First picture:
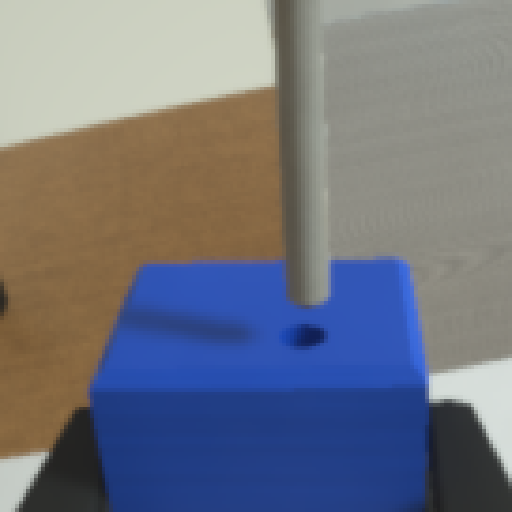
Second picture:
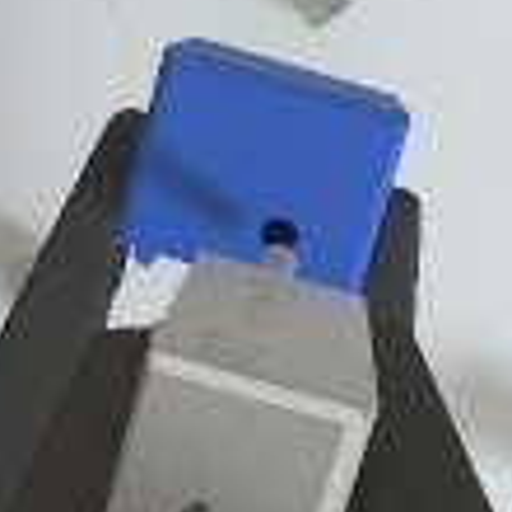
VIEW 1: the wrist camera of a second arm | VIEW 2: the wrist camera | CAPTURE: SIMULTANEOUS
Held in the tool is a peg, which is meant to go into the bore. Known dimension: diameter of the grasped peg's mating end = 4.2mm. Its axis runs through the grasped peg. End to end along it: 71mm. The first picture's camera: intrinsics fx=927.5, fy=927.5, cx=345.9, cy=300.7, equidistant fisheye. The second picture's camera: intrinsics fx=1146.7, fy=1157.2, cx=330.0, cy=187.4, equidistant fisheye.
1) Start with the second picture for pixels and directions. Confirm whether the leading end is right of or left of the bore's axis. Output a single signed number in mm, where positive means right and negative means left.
+0.2

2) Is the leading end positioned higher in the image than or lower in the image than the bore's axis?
lower

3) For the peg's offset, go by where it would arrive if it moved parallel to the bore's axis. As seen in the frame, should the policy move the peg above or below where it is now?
Above
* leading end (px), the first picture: (308, 300)
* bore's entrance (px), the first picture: (302, 336)
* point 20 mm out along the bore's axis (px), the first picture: (295, 146)
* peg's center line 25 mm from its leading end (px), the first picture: (298, 43)
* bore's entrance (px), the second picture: (278, 235)
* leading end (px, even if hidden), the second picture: (278, 259)
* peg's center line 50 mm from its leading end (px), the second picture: (253, 383)
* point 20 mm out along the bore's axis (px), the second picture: (271, 271)
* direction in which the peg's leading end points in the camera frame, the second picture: [0.00, -0.14, 0.99]
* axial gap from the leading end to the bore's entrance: 5.1 mm
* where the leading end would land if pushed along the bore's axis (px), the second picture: (280, 251)
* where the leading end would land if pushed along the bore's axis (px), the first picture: (309, 345)

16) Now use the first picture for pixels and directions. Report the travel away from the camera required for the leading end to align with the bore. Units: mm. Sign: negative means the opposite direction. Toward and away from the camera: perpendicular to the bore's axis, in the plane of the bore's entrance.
+1.9
